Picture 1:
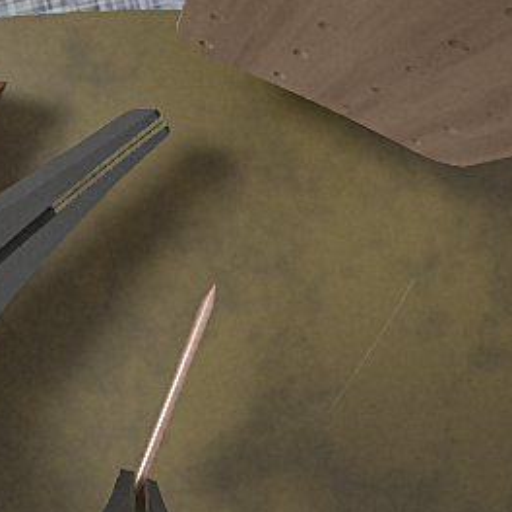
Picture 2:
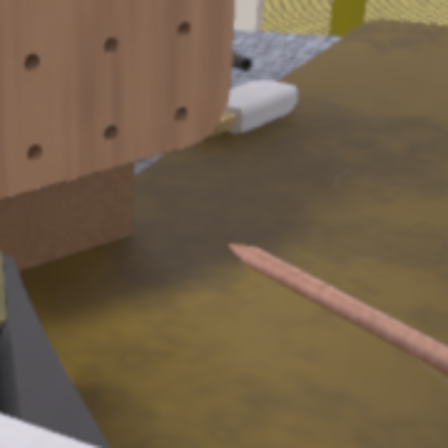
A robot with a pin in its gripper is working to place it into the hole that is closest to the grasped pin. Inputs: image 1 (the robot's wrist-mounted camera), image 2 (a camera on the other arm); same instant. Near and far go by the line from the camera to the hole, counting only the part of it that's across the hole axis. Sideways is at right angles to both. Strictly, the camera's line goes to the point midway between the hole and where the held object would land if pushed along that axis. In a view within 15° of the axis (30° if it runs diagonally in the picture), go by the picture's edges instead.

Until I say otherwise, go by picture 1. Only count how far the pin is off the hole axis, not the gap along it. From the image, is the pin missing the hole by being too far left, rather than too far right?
No
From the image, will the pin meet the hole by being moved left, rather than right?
Yes
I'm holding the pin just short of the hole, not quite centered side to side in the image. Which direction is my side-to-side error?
Rightward.
